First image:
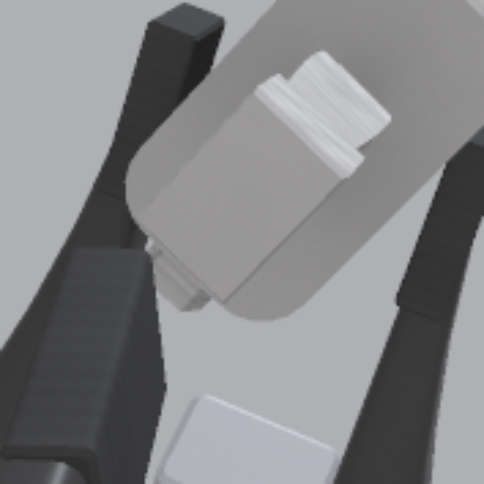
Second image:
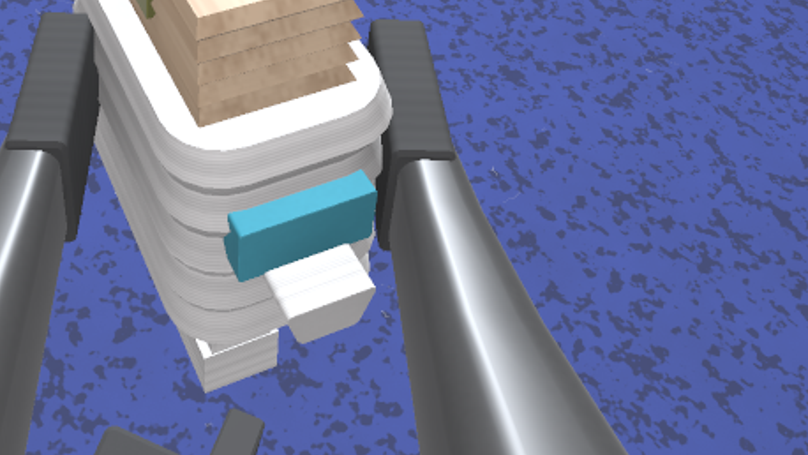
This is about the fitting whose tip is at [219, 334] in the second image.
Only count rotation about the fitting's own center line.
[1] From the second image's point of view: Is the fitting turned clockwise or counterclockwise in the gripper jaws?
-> Counterclockwise
